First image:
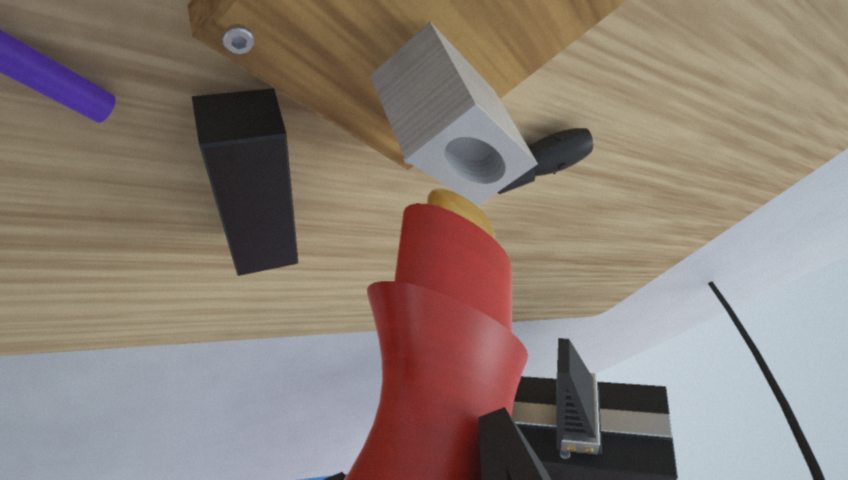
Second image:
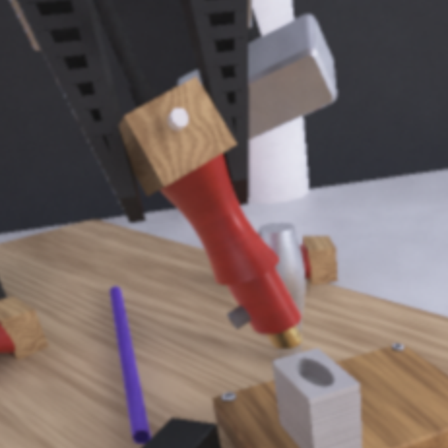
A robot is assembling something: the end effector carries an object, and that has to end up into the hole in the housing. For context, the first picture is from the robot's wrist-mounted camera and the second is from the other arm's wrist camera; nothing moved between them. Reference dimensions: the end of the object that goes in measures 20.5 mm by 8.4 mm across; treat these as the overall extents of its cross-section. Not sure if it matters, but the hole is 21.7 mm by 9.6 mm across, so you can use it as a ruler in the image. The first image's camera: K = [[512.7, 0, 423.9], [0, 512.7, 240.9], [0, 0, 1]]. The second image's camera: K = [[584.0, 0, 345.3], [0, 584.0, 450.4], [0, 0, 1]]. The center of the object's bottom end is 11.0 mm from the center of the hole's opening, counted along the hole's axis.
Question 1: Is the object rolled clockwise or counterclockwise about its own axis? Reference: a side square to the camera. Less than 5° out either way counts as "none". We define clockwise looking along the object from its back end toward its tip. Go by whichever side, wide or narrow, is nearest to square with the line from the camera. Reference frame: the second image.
counterclockwise

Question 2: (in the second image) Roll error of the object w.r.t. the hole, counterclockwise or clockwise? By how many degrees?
counterclockwise, 2°

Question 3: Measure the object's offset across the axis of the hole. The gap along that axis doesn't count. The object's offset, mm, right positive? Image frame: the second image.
-7.4 mm

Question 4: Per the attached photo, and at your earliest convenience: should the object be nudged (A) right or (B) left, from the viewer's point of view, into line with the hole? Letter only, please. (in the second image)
A

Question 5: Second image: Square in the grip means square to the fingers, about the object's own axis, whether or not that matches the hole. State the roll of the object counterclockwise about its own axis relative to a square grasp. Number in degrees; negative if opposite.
12

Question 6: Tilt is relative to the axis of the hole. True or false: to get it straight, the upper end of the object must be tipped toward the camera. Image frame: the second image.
True

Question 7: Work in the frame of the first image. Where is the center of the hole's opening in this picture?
(476, 162)

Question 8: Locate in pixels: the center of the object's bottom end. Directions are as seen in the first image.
(462, 214)

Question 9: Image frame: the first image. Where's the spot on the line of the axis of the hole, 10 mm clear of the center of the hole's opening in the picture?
(495, 198)

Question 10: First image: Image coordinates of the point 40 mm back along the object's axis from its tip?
(450, 420)

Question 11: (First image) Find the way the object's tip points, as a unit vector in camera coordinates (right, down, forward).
[0.09, -0.85, 0.52]

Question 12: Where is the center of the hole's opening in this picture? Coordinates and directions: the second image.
(314, 371)

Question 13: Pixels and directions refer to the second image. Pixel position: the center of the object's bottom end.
(287, 341)

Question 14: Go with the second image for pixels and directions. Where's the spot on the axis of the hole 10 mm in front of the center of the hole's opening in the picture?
(311, 343)

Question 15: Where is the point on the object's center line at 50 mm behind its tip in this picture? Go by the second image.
(196, 184)

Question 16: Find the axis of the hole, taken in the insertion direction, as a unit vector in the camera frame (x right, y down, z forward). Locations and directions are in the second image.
[0.05, 0.81, 0.59]

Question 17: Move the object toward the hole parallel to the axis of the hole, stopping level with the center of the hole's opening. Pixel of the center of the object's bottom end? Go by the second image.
(291, 372)

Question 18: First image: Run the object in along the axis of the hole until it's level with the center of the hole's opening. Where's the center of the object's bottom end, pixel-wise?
(443, 173)

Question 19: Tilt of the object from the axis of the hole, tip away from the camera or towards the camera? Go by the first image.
away
